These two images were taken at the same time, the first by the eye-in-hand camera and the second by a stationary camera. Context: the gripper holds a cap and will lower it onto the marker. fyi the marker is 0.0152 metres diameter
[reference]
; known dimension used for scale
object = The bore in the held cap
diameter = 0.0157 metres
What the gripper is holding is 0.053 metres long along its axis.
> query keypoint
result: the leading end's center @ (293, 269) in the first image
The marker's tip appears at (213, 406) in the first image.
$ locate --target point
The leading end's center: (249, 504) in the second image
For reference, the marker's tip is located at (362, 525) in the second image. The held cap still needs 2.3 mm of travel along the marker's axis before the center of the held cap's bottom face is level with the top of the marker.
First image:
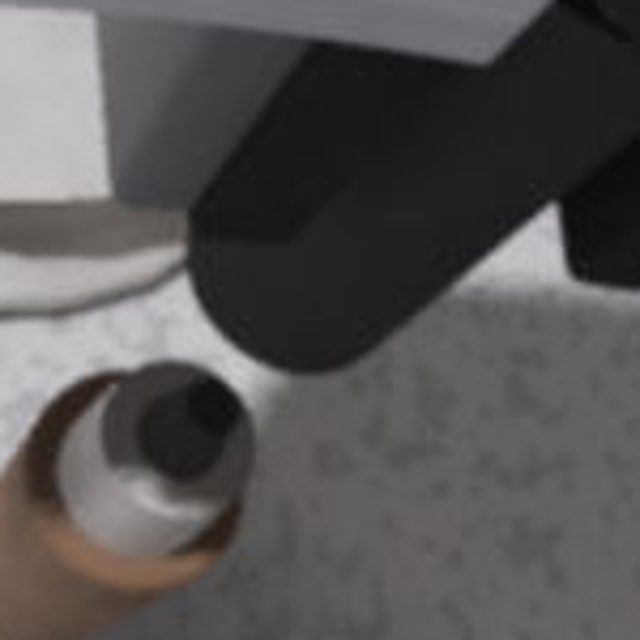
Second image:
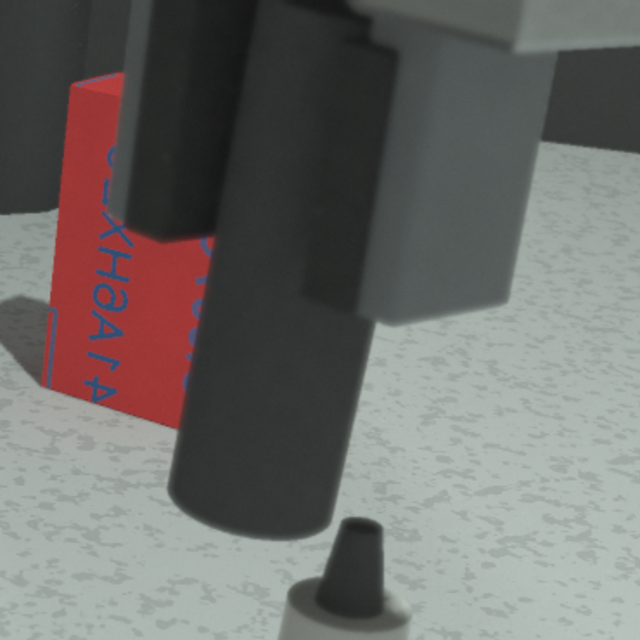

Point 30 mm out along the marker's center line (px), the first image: (368, 260)
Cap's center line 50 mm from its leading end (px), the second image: (345, 35)
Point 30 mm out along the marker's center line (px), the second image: (405, 256)
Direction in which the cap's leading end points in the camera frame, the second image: [-0.16, 0.91, 0.38]
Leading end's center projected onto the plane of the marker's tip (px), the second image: (246, 523)
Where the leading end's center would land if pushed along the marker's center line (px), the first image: (283, 279)
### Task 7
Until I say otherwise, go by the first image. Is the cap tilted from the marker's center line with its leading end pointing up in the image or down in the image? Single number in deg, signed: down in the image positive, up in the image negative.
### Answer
-2
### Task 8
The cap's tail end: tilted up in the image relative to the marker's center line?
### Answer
No
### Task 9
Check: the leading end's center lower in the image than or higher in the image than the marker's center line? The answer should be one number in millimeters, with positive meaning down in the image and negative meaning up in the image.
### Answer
-11
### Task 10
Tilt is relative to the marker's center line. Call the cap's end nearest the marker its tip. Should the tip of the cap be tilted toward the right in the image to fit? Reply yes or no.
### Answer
no
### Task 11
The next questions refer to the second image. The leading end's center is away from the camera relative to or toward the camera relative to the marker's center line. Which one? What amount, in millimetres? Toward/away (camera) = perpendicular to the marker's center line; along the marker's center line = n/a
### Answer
Toward, 4 mm
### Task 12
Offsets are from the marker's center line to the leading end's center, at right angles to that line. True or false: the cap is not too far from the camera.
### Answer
True
